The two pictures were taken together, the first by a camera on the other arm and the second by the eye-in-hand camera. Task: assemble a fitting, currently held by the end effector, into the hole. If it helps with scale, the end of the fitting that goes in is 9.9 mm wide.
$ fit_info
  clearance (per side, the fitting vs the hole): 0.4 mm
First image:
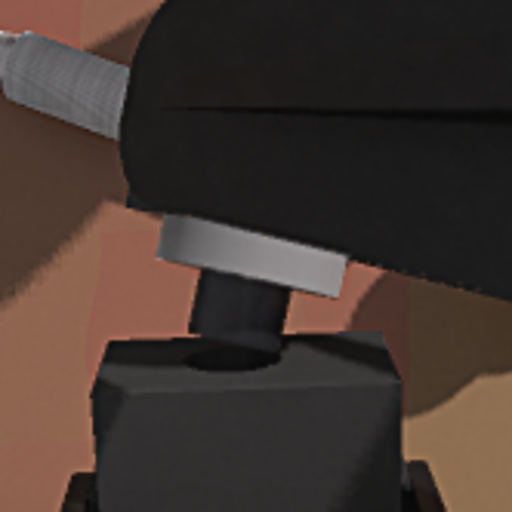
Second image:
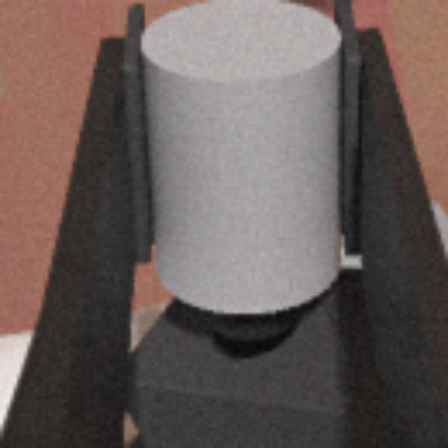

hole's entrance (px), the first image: [232, 359]
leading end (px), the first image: [232, 343]
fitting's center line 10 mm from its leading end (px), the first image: [253, 248]
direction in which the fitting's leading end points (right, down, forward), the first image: [-0.22, 0.96, 0.17]
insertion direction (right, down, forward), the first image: [0.03, 0.92, 0.39]
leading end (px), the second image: [249, 315]
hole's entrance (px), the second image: [256, 325]
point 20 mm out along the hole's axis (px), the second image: [187, 181]
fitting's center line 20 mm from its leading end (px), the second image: [244, 153]
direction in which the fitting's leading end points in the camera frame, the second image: [0.03, 0.87, 0.49]
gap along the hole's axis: 1.8 mm
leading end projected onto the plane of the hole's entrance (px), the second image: [255, 327]
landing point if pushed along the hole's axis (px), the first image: [233, 360]
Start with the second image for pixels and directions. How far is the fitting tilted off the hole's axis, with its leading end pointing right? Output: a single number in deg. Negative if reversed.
-20
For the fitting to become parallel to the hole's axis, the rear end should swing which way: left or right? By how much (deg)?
20° left
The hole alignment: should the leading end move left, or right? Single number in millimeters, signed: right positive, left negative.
0.2
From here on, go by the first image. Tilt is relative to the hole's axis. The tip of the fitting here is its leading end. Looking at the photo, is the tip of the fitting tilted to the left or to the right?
To the left.
